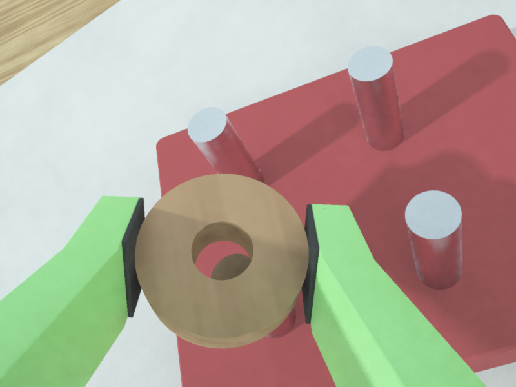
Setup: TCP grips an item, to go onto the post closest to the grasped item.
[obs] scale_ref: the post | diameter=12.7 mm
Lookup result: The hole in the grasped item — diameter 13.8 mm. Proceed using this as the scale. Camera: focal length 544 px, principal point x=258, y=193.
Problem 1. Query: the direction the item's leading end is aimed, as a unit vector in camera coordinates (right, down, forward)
[-0.04, 0.44, 0.90]
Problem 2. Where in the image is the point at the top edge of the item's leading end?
x=225, y=196
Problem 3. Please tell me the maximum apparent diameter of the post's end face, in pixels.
51
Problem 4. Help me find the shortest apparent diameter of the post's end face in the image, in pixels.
44
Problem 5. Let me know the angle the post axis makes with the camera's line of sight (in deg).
29
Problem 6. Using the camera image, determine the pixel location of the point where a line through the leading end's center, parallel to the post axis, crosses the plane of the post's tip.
x=233, y=276
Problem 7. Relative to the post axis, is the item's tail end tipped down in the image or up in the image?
down
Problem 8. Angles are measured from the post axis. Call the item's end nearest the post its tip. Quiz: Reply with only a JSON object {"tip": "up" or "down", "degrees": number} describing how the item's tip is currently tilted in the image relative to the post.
{"tip": "up", "degrees": 3}
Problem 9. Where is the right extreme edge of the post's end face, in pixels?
x=257, y=274
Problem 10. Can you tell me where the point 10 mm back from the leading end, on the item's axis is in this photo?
x=222, y=253
